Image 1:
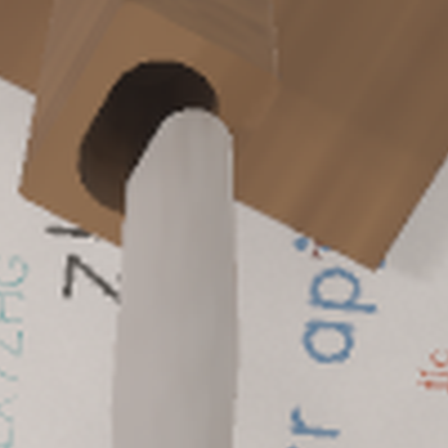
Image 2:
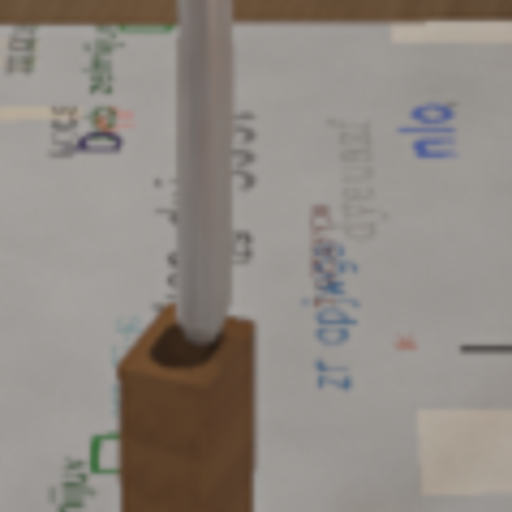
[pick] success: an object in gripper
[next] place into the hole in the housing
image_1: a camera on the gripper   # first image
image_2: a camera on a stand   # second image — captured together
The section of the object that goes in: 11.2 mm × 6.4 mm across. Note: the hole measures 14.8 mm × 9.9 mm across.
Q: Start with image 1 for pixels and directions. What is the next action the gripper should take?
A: Shift the object 0.3 cm to the left. Then push it straight in.
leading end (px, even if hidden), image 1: (179, 153)
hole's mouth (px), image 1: (148, 138)
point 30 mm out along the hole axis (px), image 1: (141, 277)
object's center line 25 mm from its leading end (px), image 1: (176, 268)
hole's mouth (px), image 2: (187, 344)
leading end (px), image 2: (204, 332)
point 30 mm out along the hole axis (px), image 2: (186, 168)
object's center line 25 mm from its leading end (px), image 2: (204, 186)
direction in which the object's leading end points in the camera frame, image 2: [0.03, 0.73, 0.68]
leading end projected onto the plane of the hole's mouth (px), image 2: (204, 344)
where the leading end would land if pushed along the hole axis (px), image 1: (179, 144)
